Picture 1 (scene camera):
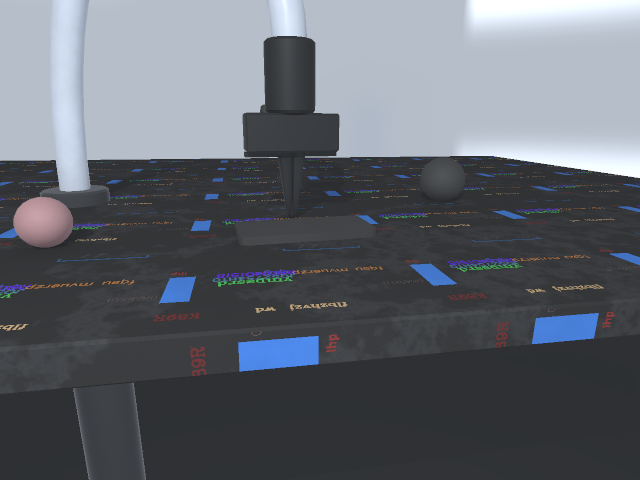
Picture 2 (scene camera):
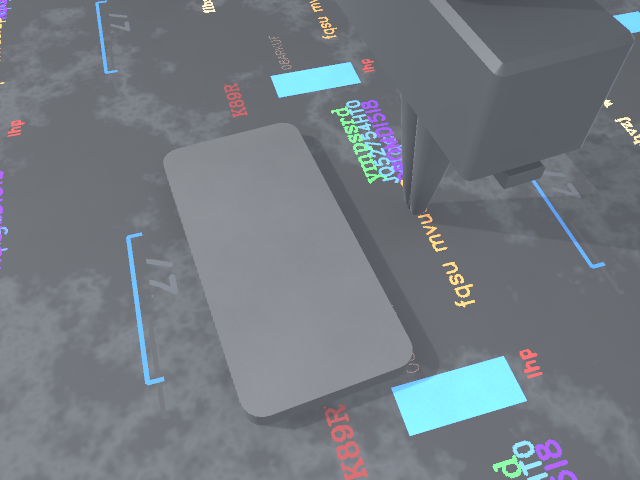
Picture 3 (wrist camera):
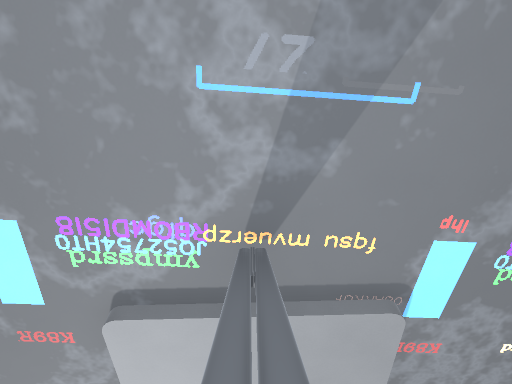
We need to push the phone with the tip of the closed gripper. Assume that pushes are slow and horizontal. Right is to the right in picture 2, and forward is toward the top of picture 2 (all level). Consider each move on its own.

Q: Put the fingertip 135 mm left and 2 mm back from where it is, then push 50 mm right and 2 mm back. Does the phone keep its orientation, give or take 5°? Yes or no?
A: No

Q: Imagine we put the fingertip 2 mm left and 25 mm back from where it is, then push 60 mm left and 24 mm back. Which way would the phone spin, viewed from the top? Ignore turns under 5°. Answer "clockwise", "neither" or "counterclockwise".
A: clockwise

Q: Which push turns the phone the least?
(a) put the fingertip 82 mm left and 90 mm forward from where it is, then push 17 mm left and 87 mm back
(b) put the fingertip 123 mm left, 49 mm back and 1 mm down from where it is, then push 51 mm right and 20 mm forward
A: (b)

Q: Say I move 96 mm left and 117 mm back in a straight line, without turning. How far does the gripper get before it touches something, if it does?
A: About 36 mm

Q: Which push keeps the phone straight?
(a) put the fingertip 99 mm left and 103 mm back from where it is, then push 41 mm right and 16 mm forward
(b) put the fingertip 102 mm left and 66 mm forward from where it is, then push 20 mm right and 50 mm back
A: (b)

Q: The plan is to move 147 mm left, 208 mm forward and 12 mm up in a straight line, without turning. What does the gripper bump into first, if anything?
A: The ball
